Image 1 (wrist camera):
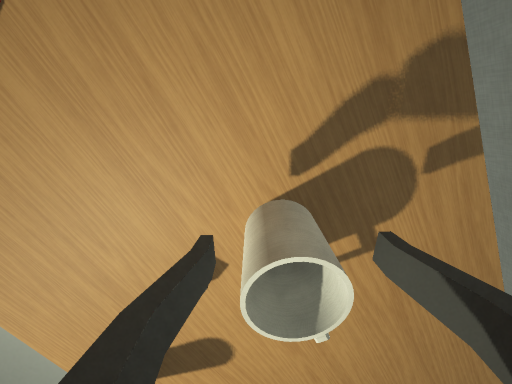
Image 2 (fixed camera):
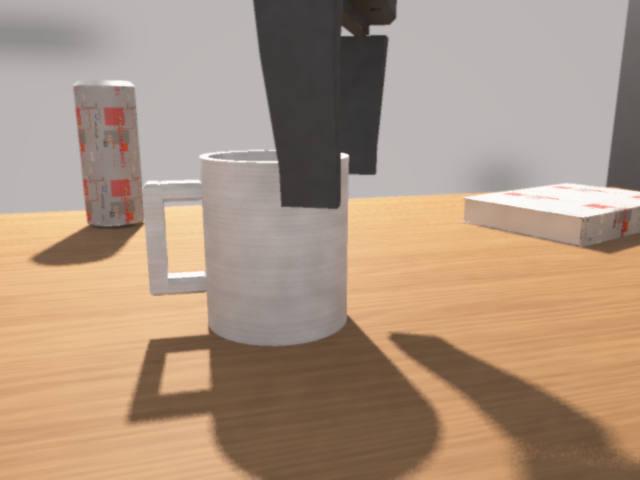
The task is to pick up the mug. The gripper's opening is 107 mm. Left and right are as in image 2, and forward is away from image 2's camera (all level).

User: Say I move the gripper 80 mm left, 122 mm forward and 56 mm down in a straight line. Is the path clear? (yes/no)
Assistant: no
